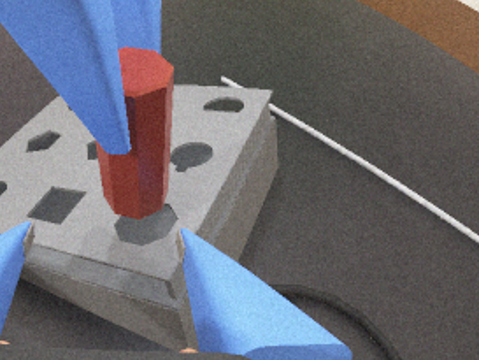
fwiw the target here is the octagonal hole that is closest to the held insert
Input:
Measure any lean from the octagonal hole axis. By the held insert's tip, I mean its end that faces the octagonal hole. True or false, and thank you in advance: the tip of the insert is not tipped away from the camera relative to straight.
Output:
False
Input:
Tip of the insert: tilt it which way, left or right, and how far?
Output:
9.1° to the right
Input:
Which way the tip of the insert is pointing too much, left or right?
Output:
It points too much to the left.
